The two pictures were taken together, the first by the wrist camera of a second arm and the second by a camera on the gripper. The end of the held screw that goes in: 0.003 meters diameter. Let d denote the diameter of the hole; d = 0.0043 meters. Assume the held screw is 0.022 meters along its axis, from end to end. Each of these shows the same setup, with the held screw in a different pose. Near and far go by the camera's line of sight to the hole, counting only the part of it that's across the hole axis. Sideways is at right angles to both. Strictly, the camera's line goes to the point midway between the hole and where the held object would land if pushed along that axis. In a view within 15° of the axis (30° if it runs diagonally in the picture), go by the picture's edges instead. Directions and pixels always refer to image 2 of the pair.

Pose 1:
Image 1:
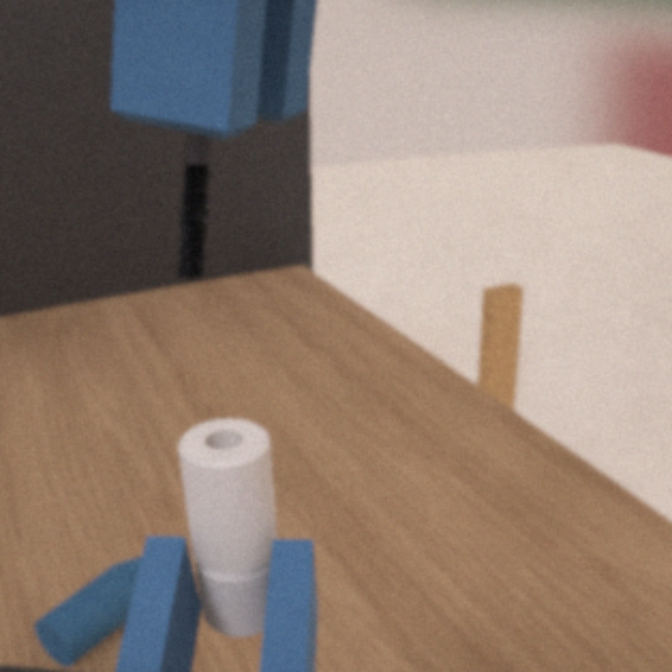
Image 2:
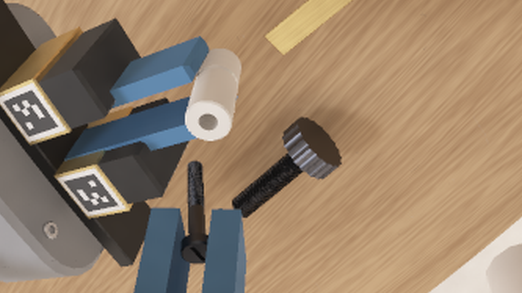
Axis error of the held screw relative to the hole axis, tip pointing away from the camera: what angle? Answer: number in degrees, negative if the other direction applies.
-1
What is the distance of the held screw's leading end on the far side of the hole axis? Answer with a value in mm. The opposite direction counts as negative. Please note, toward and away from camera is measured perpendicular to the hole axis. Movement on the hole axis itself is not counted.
-2.4
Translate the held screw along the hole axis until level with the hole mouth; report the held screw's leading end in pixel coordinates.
(207, 112)

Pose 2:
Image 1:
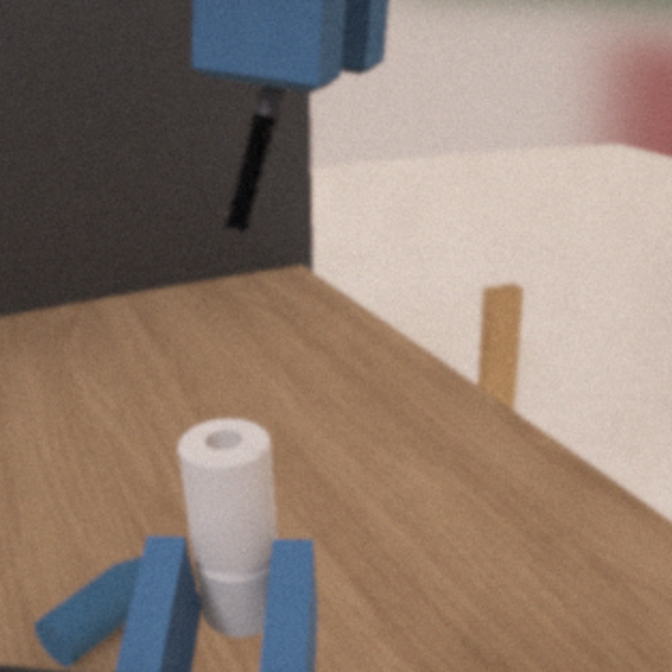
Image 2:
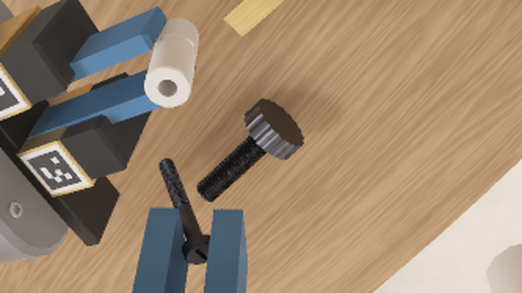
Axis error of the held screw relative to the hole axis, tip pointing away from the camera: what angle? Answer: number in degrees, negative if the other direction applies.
-2
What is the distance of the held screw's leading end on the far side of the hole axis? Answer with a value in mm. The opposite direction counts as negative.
1.5
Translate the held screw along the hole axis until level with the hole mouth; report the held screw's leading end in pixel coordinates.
(177, 96)

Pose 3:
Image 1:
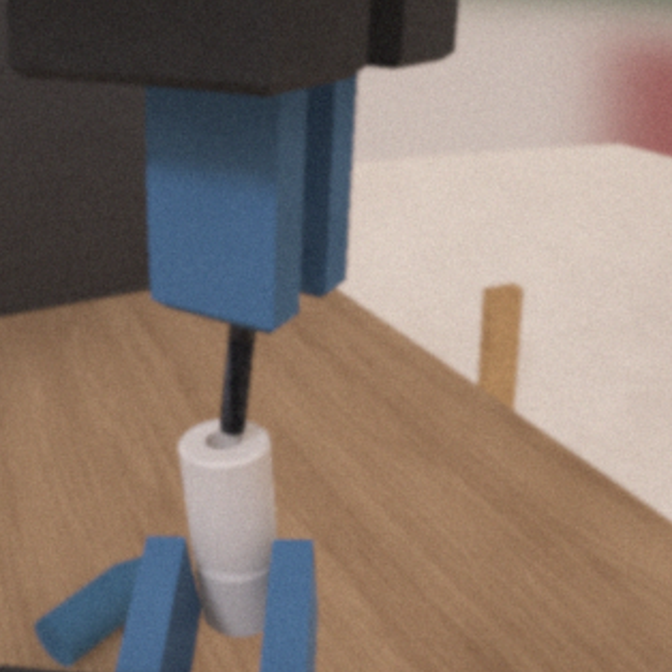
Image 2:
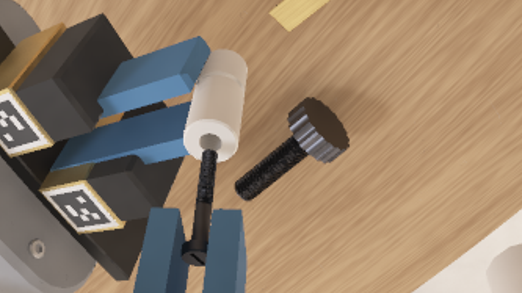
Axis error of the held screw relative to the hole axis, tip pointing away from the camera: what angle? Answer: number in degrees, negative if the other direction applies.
-11
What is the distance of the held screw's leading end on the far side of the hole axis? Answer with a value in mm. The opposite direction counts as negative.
1.2
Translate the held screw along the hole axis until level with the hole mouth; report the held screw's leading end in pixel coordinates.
(211, 148)

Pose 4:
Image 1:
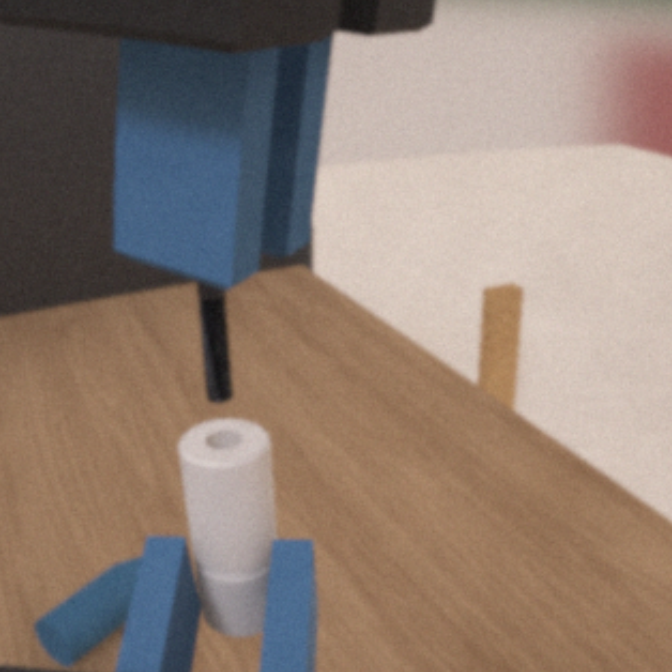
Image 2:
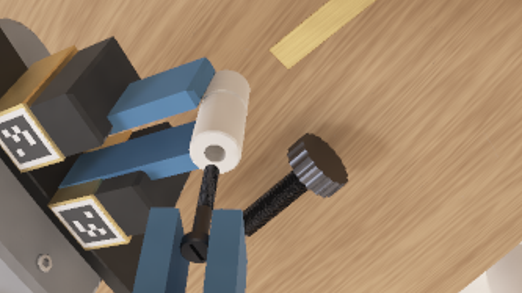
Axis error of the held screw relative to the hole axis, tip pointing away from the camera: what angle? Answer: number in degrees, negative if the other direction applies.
0
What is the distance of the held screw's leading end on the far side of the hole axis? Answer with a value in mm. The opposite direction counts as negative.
0.0
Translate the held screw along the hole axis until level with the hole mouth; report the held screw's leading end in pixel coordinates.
(215, 153)

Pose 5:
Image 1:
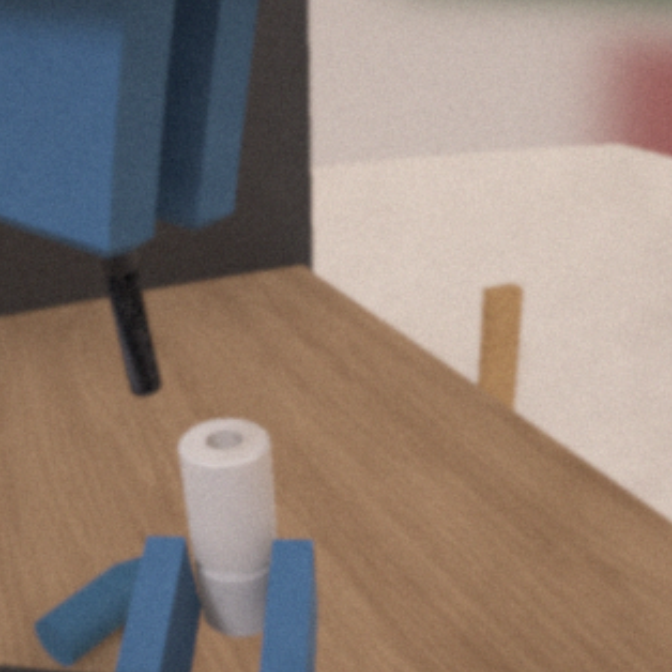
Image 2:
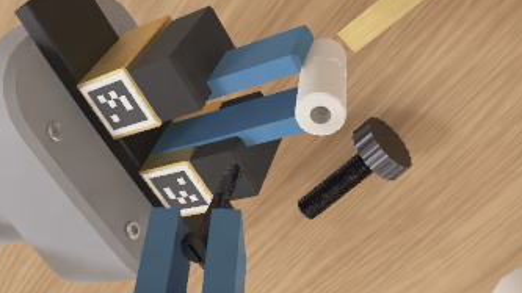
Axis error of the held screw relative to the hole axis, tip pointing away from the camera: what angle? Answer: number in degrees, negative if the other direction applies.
-3
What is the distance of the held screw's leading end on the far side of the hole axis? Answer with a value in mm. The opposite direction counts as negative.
5.8
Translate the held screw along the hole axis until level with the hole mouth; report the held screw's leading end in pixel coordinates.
(246, 127)

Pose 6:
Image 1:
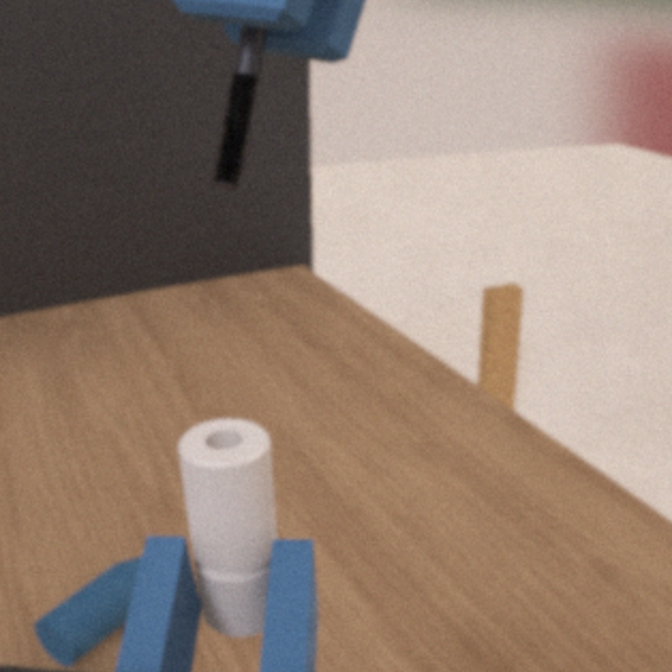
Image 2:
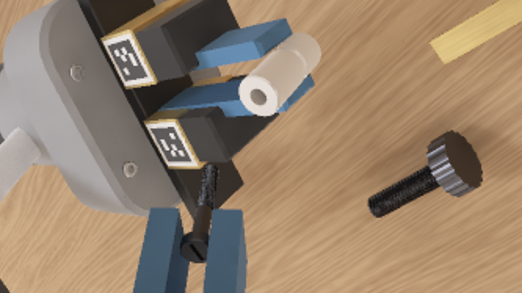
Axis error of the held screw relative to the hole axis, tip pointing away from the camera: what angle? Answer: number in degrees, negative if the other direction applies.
15
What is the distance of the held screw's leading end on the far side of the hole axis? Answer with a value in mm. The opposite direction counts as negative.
-2.6
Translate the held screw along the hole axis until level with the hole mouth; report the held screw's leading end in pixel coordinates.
(274, 100)
